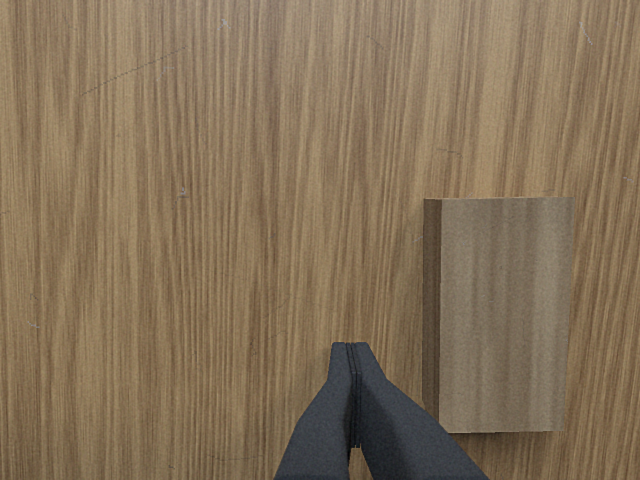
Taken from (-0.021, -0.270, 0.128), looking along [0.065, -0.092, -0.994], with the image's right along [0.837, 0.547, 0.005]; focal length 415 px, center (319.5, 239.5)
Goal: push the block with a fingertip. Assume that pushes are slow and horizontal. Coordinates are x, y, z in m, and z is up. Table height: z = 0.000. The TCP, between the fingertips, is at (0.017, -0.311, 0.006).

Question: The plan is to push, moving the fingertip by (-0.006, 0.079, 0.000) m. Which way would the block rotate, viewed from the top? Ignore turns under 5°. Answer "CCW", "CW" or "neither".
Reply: CW

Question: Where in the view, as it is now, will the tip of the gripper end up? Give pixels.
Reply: (483, 140)

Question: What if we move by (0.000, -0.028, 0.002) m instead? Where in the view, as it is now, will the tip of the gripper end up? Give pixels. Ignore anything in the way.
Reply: (299, 450)
